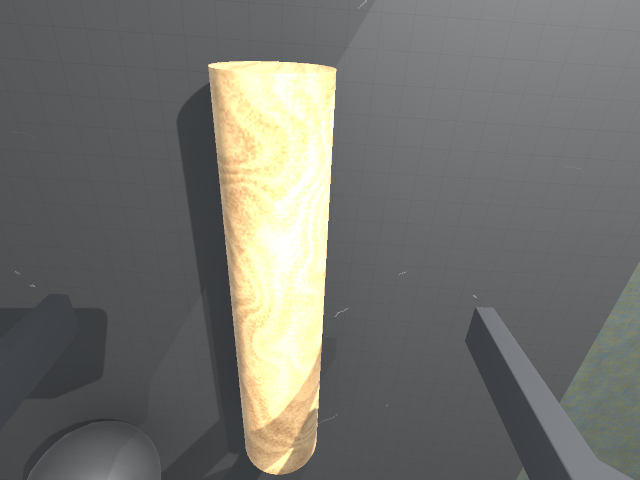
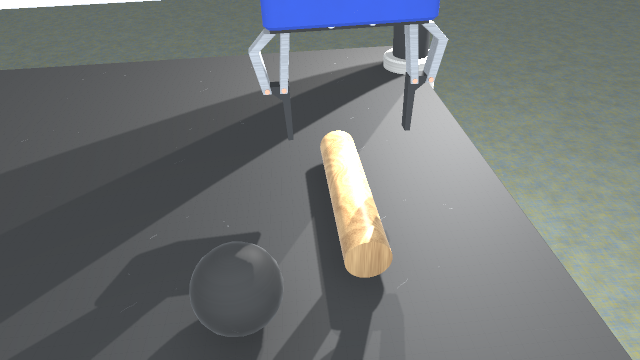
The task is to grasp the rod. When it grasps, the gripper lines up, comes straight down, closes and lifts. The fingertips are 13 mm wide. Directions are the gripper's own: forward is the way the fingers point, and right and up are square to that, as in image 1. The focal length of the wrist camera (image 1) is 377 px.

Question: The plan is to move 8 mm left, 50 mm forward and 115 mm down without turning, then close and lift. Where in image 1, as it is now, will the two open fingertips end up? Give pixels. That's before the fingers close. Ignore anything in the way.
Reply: (172, 416) and (373, 422)

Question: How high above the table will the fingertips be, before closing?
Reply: 18 mm

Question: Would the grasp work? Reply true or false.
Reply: true

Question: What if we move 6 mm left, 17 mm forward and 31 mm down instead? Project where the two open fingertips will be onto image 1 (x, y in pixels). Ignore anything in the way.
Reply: (109, 348) and (418, 357)
